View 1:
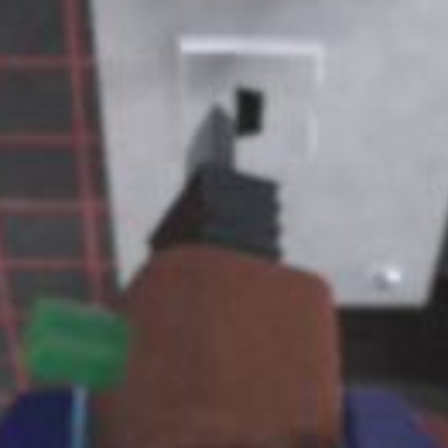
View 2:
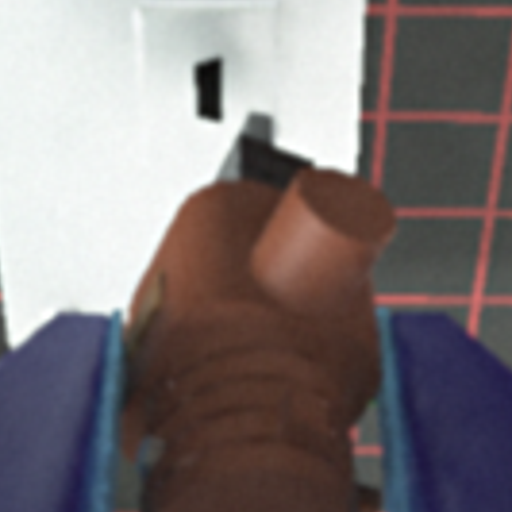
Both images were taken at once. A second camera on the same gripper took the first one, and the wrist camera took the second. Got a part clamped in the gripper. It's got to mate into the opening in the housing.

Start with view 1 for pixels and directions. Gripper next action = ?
Twist the part 24° anticlockwise, as seen from its tail end. Move the part 3.3 mm to the right and 2.1 mm away from the viewer. Then slide it straight in.
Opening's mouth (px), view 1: (249, 113)
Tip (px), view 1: (211, 121)
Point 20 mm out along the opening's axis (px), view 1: (251, 305)
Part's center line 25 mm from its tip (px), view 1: (211, 380)
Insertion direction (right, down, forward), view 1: [0.01, -0.84, 0.54]
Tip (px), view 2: (247, 129)
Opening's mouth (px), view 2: (208, 91)
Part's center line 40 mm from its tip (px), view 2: (246, 494)
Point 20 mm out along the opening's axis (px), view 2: (205, 242)
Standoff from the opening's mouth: 2.8 mm
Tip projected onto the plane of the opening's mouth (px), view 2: (247, 110)
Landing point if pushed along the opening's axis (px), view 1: (211, 97)
